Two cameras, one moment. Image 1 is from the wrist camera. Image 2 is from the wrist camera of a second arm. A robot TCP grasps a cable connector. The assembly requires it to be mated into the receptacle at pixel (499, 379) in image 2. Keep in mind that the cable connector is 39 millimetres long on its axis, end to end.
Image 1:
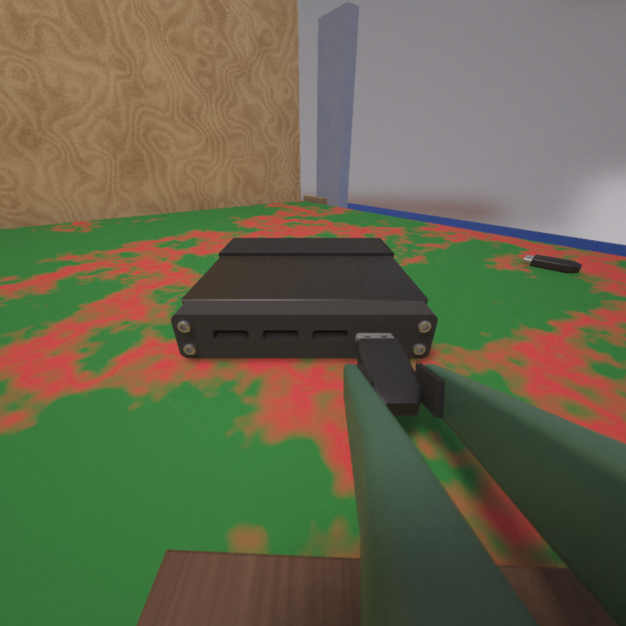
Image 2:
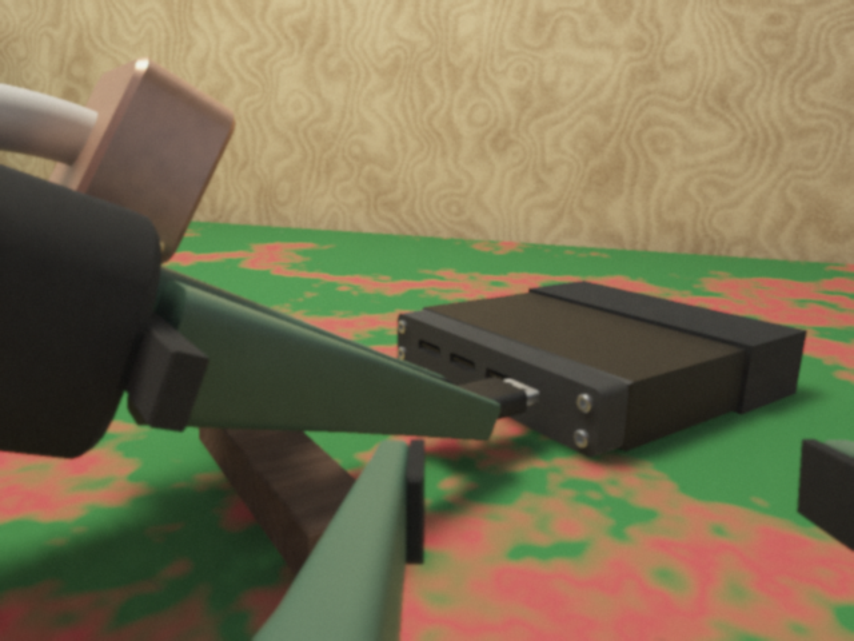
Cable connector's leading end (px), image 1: (373, 337)
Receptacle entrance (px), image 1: (330, 335)
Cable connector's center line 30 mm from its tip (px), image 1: (392, 388)
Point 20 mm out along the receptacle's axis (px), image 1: (333, 364)
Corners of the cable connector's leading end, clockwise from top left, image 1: (356, 332), (392, 332), (391, 341), (355, 341)
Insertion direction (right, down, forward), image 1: [0.00, -0.48, 0.88]
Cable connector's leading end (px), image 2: (523, 390)
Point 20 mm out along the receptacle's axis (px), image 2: (456, 389)
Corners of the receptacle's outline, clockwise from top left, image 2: (485, 366), (514, 379), (514, 392), (485, 379)
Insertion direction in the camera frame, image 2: [0.81, -0.13, 0.57]
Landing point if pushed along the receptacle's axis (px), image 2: (534, 387)
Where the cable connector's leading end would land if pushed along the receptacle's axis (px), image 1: (371, 330)
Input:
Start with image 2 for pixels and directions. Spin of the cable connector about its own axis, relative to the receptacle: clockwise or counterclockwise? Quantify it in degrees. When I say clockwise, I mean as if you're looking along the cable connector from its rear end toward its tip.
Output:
0°
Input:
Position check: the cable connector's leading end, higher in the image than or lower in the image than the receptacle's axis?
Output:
Lower
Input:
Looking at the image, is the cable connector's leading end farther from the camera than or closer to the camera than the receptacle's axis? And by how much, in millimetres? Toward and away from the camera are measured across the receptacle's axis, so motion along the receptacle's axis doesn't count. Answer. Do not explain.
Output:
Closer, 17.0 mm
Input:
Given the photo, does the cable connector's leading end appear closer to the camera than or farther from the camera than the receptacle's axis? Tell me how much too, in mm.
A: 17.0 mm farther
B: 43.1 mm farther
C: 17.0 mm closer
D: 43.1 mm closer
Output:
C
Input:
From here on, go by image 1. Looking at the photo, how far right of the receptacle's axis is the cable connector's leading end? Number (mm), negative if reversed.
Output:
17.9
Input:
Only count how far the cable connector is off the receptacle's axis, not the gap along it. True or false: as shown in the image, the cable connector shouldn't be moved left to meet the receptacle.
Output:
False
